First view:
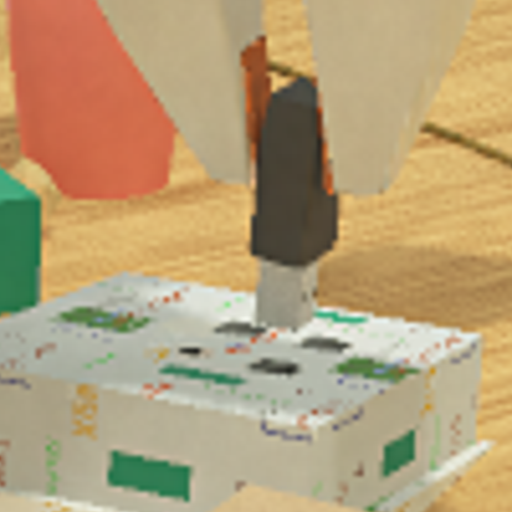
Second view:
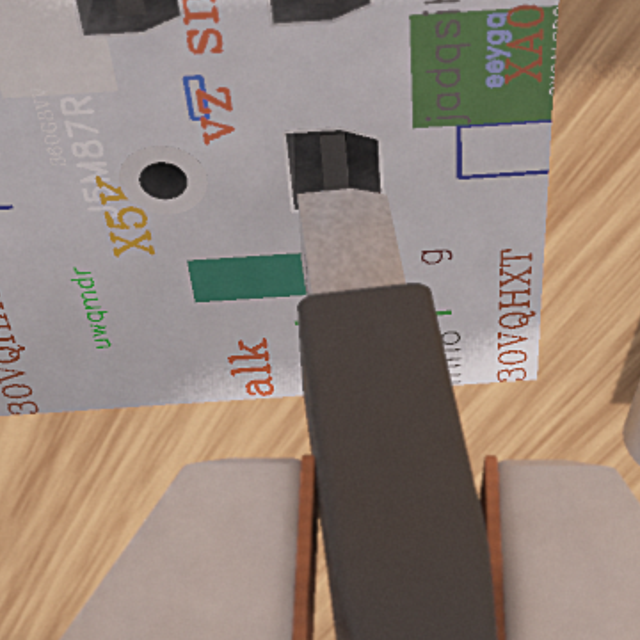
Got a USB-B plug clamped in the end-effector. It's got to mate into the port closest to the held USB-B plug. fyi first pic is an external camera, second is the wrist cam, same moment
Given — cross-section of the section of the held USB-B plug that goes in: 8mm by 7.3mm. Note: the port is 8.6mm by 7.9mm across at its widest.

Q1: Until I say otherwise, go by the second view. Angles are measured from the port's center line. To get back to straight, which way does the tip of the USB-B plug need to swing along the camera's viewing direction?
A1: Away from the camera
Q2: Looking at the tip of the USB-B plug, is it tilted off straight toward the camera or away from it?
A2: Toward
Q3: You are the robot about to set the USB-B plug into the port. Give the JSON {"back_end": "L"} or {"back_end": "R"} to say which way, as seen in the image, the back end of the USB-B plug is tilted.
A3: {"back_end": "R"}
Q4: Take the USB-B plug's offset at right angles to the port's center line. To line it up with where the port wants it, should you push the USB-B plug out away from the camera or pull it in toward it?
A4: Push out
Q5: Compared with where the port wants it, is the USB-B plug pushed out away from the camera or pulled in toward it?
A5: Pulled in
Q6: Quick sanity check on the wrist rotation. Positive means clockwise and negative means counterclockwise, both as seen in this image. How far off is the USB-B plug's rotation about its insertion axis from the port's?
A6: 2°
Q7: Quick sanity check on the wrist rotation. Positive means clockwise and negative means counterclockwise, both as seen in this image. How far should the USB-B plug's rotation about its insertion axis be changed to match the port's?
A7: -2°
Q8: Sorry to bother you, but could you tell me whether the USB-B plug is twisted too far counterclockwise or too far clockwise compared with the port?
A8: Clockwise
